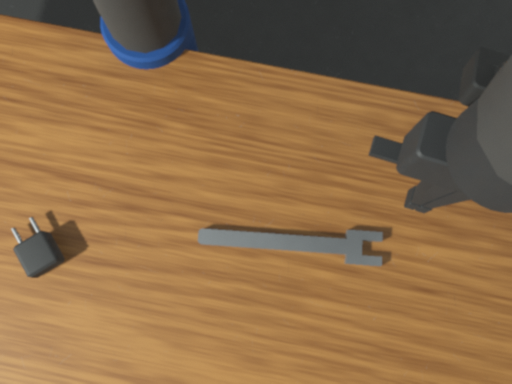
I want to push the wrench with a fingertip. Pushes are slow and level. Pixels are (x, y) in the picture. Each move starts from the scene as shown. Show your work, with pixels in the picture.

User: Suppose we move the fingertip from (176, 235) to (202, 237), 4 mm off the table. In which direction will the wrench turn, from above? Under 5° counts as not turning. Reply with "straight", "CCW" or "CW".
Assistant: Center of mass: (298, 243)
The line of the push goes through the center of mass.
That leaves almost no lever to turn it.
Answer: straight

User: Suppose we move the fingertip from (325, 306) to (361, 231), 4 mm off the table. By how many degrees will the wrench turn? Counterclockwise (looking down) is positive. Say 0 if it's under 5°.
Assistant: Center of mass: (298, 243)
Looking along the push, its line passes 49 mm right of the center of mass.
Pushing on the right turns it counterclockwise.
Answer: 23

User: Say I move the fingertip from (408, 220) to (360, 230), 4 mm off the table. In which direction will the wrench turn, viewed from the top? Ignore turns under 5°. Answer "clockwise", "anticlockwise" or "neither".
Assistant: Center of mass: (298, 243)
Looking along the push, its line passes 1 mm left of the center of mass.
That leaves almost no lever to turn it.
Answer: neither
